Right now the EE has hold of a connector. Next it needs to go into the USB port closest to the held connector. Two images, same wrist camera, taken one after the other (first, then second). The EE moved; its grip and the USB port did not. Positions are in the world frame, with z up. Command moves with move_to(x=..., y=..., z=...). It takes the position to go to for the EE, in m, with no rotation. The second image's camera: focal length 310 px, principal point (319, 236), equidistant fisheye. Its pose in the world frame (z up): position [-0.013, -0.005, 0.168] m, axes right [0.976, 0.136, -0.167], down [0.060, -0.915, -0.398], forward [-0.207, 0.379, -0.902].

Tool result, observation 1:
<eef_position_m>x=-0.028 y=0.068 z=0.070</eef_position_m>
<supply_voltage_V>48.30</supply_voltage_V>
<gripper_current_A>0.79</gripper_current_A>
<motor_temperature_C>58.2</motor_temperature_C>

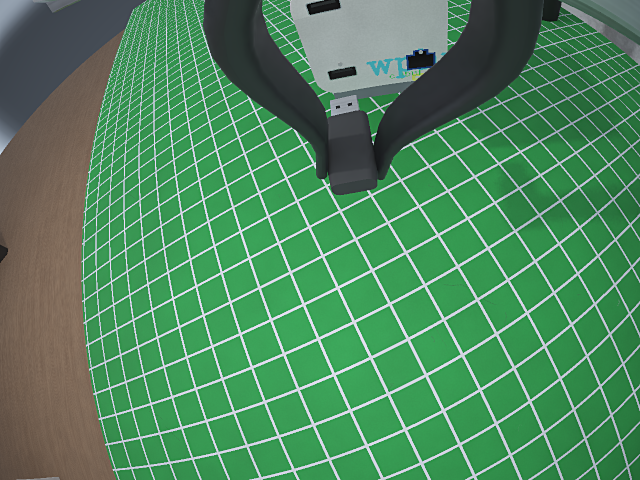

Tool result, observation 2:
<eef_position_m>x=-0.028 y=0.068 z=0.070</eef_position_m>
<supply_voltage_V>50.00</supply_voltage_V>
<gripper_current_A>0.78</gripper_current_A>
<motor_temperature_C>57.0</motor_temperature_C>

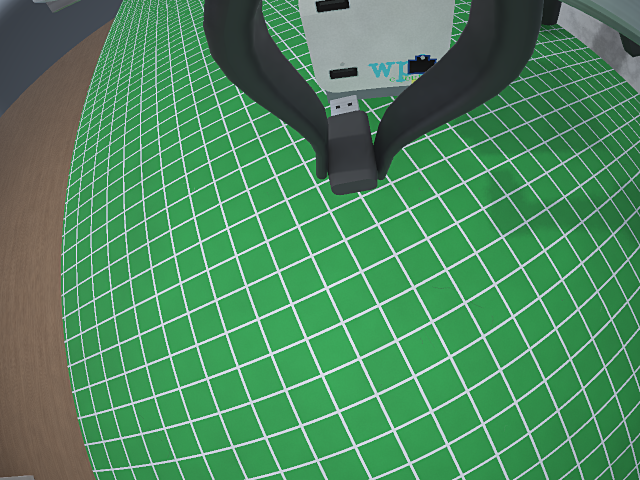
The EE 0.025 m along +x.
move_to(x=-0.003, y=0.068, z=0.070)
